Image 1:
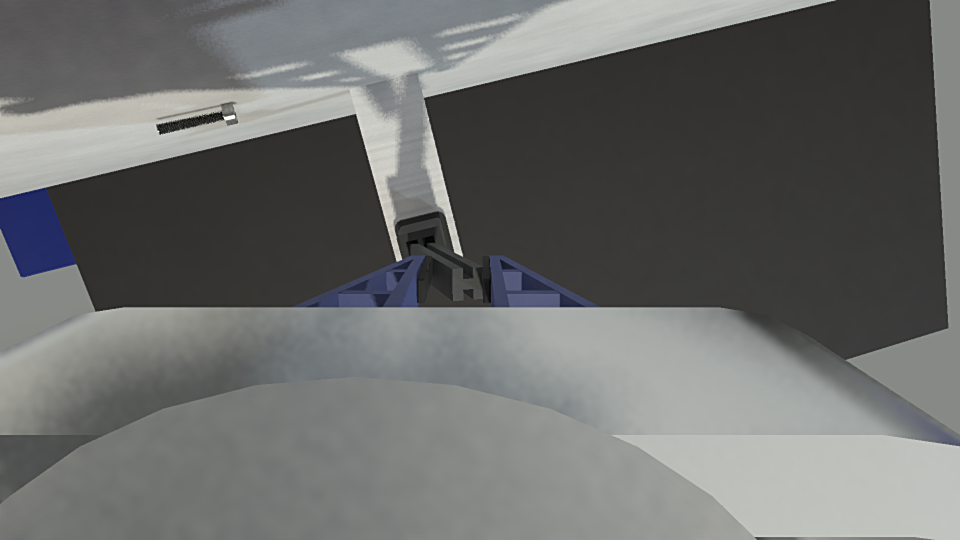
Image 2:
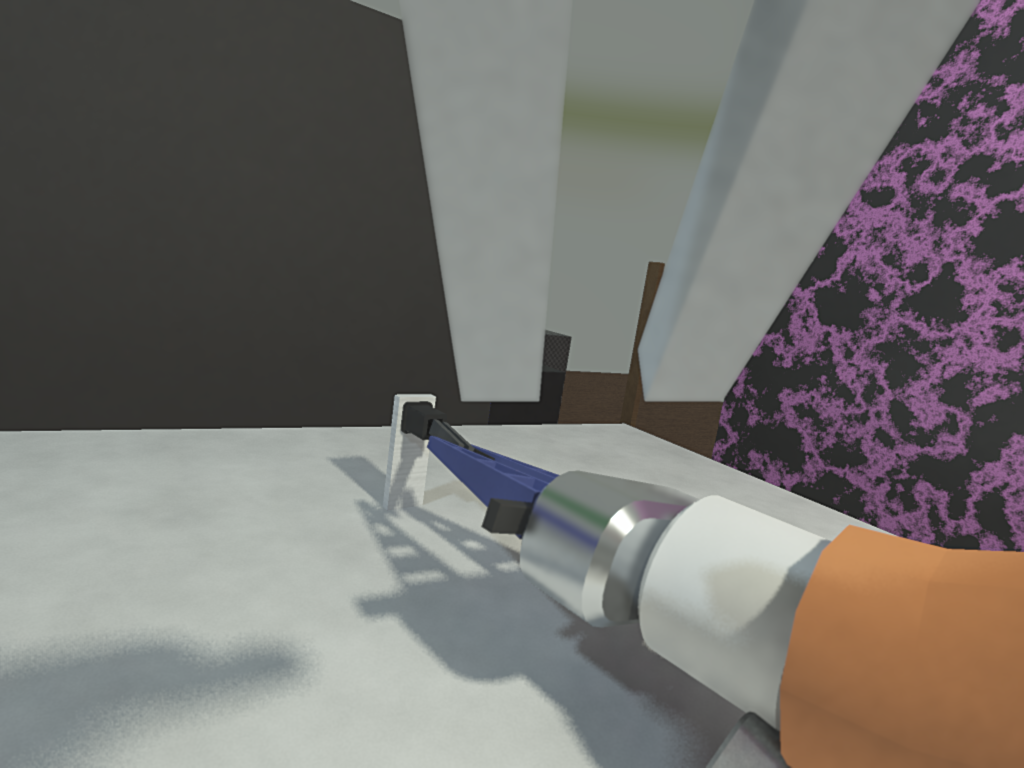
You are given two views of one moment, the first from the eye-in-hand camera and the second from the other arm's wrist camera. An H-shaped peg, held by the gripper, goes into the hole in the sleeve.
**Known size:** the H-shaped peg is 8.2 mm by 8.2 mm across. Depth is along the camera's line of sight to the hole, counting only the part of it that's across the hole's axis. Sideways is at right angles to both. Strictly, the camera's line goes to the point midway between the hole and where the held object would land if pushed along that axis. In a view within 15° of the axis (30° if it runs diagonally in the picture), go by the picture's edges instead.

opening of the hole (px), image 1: [423, 252]
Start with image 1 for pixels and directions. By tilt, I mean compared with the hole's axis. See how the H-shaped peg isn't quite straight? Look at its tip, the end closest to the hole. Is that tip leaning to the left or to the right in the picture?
Left
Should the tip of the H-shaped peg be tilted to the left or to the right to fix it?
The tip should be tilted to the right.
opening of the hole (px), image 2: [434, 427]
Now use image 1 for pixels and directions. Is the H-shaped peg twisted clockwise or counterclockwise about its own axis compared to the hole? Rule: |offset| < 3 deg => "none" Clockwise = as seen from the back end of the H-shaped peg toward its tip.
clockwise
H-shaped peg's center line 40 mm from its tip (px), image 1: [459, 278]
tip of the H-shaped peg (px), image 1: [423, 256]
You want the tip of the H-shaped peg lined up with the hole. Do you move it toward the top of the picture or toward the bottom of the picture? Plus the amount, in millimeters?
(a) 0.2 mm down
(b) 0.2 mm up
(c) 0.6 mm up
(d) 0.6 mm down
c
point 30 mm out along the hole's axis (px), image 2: [464, 443]
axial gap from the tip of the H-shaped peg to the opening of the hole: 3.6 mm
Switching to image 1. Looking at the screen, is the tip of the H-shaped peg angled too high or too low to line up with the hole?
Too low
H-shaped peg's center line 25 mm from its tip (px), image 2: [451, 440]
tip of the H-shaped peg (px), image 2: [438, 427]
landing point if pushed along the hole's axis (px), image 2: [434, 426]
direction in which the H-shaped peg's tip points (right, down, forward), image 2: [-0.38, -0.20, 0.91]
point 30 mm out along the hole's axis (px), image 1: [420, 273]
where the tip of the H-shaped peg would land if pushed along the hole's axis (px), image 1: [423, 254]
